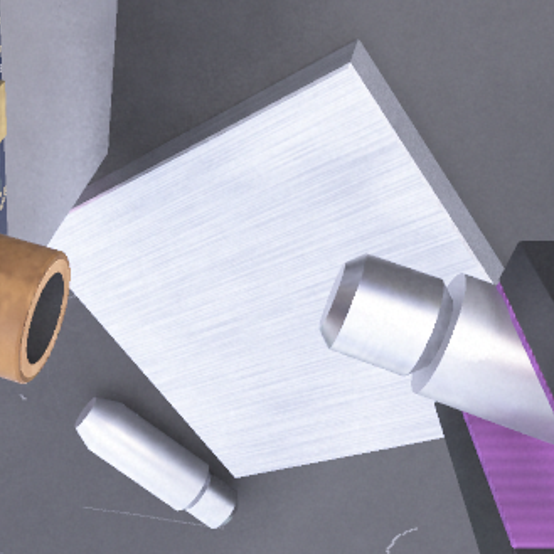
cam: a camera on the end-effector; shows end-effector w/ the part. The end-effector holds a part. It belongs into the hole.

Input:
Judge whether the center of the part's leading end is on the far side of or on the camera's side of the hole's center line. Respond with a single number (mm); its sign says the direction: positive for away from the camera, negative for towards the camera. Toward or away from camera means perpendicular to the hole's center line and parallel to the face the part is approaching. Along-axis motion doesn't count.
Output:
-3
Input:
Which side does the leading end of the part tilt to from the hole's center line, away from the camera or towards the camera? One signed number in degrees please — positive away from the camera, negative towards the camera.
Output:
-4
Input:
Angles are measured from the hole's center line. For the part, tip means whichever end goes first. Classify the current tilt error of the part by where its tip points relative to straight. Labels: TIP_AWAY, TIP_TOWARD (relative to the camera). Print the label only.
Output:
TIP_TOWARD
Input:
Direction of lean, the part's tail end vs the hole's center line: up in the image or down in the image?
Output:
Down
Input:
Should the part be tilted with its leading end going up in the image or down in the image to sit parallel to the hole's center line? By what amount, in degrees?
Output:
Down, 4 degrees
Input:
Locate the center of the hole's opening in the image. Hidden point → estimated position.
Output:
(45, 318)
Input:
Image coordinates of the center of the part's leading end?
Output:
(331, 295)
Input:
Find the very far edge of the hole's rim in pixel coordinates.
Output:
(58, 319)
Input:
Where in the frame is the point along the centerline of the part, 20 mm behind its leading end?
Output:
(484, 349)
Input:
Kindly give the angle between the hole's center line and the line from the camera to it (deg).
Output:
74 degrees
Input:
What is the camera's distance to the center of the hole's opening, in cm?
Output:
12.8 cm
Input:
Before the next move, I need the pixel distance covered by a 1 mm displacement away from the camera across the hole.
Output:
1.9
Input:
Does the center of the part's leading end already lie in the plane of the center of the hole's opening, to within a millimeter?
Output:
No
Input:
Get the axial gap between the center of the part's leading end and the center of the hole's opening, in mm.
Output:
38 mm
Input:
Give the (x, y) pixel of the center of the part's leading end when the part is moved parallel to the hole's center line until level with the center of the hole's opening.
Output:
(67, 223)
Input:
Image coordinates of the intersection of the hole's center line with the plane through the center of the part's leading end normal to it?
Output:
(301, 396)
